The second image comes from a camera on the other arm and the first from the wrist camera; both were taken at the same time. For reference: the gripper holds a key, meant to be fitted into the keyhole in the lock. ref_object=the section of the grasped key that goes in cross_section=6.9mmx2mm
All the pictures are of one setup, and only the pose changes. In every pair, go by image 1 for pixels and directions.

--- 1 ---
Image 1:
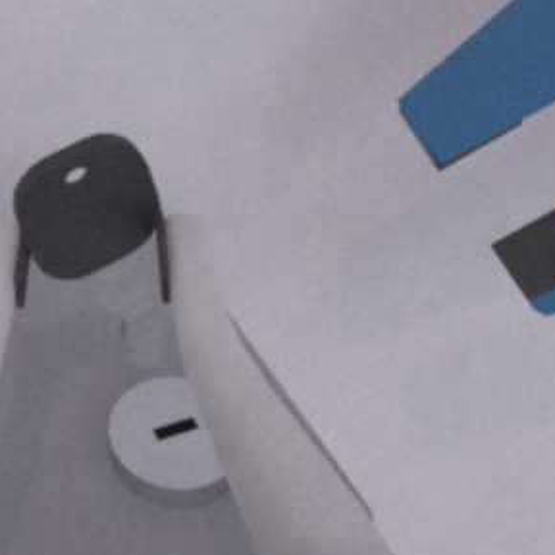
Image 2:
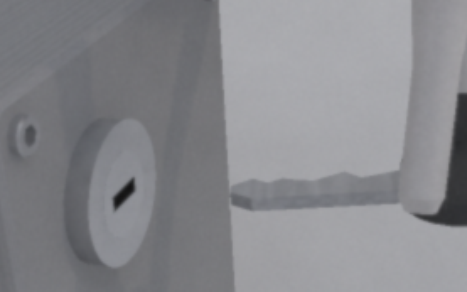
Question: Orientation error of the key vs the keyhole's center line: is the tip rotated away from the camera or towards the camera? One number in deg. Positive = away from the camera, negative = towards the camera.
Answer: +9

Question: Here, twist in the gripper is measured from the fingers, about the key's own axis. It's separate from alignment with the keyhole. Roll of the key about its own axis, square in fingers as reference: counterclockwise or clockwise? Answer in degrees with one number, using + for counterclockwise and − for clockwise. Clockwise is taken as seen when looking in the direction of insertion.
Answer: +21

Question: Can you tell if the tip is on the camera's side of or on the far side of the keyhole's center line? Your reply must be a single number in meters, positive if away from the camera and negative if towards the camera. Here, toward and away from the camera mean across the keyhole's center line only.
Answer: -0.0011
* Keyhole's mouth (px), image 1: x=175, y=428

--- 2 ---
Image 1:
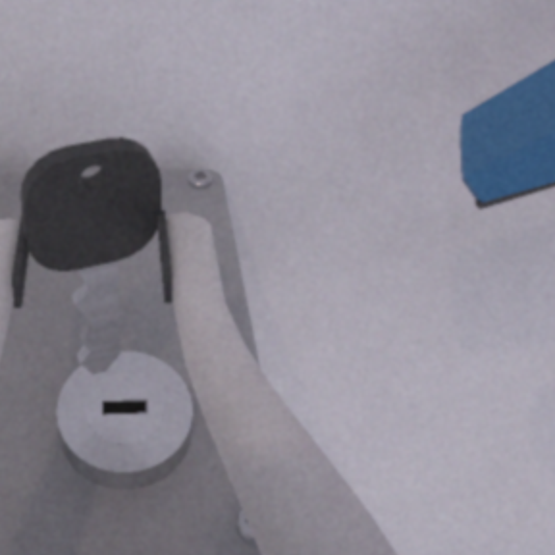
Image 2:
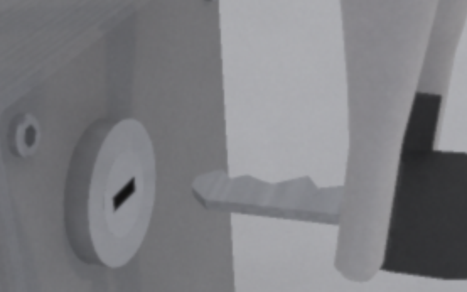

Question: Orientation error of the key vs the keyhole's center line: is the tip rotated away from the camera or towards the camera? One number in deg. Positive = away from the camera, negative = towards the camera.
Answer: 0

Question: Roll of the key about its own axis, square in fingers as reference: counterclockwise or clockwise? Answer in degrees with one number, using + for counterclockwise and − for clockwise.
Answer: +15

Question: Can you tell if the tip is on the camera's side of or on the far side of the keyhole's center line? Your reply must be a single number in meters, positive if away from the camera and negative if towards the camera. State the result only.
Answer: -0.0001
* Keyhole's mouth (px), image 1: x=124, y=407
